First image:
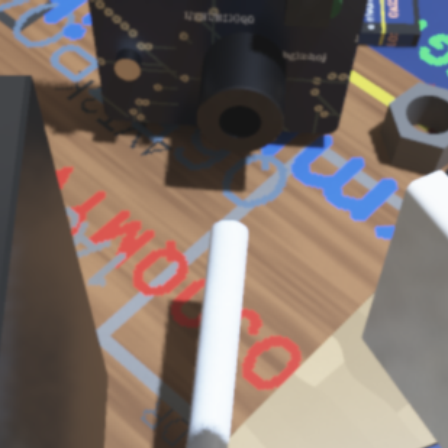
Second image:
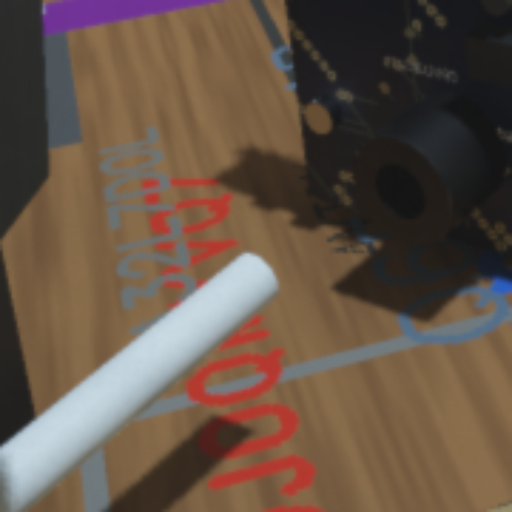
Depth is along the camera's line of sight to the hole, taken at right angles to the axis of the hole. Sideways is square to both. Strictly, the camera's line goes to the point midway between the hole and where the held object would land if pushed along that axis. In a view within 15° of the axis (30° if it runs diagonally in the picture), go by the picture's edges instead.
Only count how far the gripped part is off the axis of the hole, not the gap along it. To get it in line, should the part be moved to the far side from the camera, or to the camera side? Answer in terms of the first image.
To the far side from the camera, 4.1 mm.
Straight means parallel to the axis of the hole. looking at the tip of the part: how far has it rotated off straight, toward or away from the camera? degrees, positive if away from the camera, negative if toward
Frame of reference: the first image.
-3°
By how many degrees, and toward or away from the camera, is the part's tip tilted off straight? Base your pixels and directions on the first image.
3 degrees, toward the camera.
